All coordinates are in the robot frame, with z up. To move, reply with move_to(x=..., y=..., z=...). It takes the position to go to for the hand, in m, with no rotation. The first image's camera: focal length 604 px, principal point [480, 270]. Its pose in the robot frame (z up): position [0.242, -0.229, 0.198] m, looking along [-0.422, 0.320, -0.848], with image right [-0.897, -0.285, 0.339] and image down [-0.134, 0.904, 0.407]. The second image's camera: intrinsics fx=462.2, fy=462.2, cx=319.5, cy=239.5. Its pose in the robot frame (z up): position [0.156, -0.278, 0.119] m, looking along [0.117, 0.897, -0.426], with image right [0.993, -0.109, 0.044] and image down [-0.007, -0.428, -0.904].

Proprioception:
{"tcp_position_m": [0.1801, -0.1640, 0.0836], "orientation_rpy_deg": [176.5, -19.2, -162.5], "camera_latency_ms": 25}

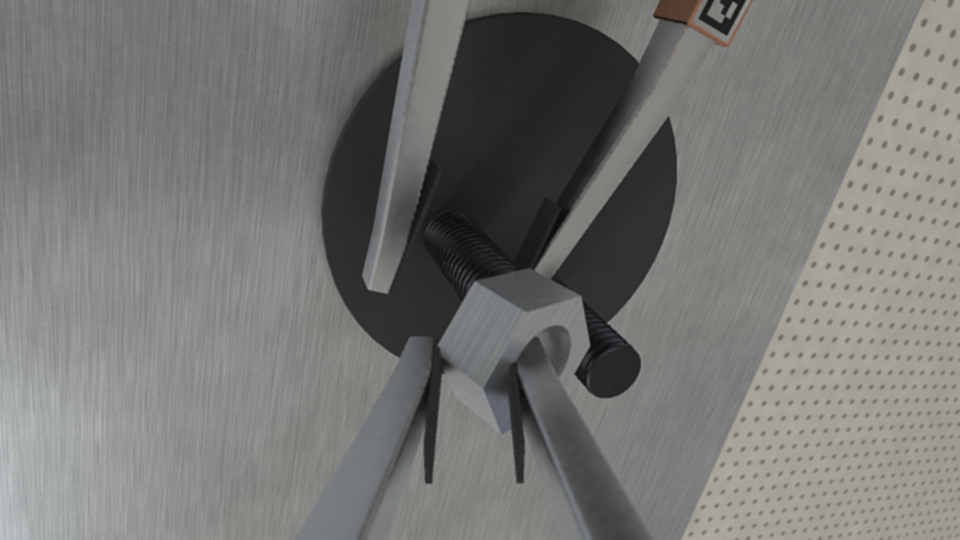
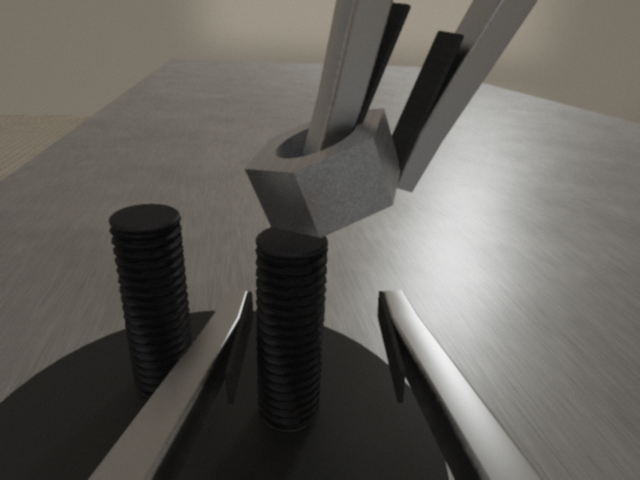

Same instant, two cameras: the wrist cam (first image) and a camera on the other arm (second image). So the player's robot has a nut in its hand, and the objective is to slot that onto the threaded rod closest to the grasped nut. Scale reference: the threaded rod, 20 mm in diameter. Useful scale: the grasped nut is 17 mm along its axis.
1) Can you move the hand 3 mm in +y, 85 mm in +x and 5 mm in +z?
move_to(x=0.2651, y=-0.1610, z=0.0886)
